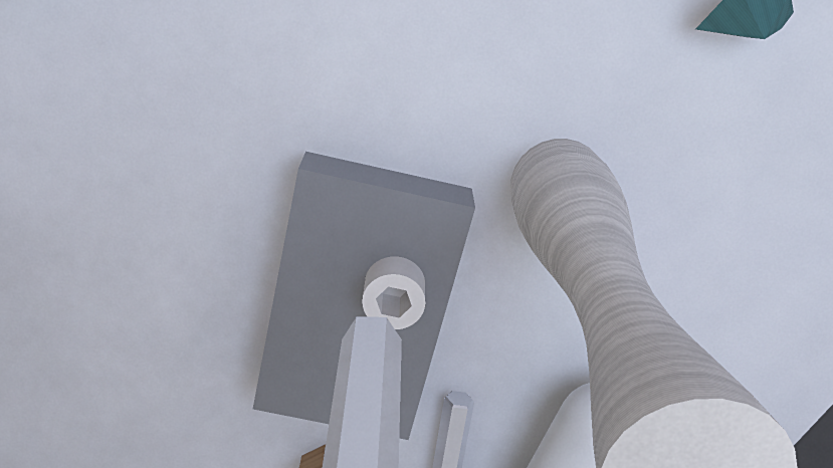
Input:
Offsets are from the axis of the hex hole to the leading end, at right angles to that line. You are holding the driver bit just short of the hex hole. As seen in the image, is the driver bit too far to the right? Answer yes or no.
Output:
No
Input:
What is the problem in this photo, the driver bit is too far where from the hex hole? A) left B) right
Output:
A
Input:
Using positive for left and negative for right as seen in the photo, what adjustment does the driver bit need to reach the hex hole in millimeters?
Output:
-3.9 mm
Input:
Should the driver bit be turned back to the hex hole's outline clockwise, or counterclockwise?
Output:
clockwise
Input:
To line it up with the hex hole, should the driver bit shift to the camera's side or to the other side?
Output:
the other side
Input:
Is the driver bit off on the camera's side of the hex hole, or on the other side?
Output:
the camera's side
